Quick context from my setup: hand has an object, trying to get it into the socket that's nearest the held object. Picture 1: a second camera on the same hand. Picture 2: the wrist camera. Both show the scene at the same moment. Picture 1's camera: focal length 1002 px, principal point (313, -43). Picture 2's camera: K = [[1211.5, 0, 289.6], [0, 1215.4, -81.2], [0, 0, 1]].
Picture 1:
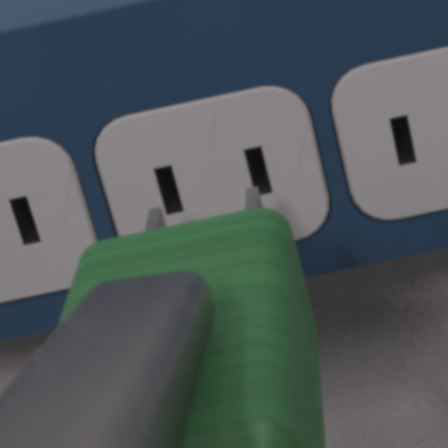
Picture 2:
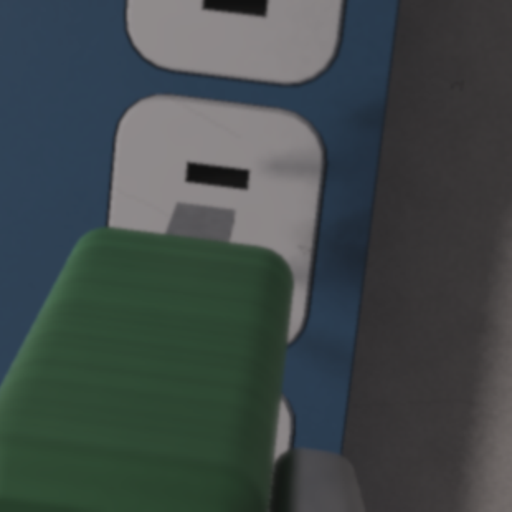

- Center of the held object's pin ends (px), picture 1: (209, 217)
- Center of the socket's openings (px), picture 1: (213, 180)
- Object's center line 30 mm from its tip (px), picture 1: (192, 373)
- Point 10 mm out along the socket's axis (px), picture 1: (209, 218)
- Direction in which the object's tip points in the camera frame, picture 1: [-0.04, -0.28, 0.96]
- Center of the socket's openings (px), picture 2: (212, 227)
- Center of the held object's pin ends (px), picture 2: (200, 266)
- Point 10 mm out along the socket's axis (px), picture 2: (200, 267)
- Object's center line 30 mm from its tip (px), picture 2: (152, 430)
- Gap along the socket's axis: 9.8 mm
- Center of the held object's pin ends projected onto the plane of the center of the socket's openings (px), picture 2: (212, 227)
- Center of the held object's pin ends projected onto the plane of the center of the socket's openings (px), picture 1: (213, 180)

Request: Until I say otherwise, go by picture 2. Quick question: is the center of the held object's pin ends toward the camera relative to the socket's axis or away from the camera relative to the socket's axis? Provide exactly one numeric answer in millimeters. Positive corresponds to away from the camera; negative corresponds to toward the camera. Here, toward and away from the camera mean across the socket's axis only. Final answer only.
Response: 0.0

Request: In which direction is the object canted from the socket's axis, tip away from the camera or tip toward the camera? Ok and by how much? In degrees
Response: 0°

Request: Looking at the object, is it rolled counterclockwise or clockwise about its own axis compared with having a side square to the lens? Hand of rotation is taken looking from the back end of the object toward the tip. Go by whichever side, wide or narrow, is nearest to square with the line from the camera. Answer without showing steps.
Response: Counterclockwise
